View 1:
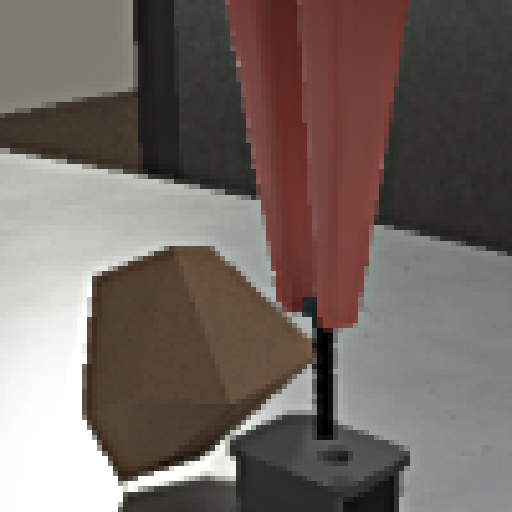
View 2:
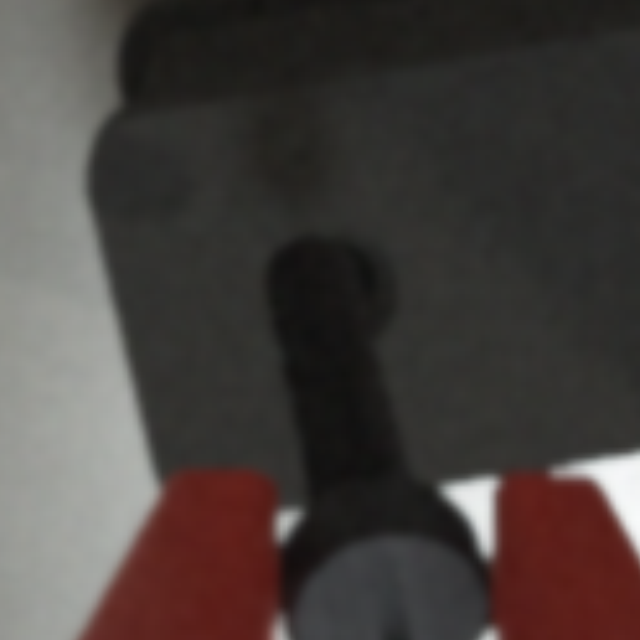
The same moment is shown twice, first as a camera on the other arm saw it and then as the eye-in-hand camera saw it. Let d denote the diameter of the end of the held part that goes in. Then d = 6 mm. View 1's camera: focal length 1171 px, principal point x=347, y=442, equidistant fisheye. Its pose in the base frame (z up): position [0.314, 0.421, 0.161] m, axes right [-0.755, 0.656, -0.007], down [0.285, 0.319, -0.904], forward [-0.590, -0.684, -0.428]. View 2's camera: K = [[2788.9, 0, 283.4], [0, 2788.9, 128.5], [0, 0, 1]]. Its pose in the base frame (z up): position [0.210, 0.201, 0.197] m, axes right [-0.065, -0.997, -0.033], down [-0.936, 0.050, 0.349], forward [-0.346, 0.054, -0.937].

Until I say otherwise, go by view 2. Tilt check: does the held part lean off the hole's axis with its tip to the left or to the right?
left

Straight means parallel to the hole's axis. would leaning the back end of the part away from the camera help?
no

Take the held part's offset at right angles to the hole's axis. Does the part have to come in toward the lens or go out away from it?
out

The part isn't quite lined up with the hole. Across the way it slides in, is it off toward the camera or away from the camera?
toward

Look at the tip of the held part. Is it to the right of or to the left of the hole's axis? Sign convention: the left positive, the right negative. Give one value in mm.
1.3

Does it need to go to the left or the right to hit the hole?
right

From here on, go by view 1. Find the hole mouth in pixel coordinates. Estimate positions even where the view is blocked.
x=336, y=455

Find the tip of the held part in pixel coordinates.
x=325, y=438

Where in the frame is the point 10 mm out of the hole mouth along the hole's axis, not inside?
x=335, y=421

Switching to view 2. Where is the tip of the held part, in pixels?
x=308, y=273

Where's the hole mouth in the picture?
x=326, y=291

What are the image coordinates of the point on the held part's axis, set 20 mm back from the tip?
x=349, y=444

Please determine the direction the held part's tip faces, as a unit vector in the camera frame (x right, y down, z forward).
[-0.11, -0.45, 0.89]

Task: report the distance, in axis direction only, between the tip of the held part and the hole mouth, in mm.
6.8 mm

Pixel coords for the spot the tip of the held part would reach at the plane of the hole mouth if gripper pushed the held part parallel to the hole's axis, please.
x=311, y=232

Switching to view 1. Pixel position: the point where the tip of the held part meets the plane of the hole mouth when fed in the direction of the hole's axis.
x=325, y=461
